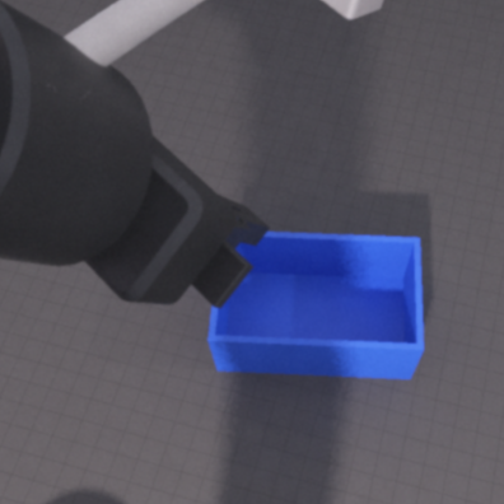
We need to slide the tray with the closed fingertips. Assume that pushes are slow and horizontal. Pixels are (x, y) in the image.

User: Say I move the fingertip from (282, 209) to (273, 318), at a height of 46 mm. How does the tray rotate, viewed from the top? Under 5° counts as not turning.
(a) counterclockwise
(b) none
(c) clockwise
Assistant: a
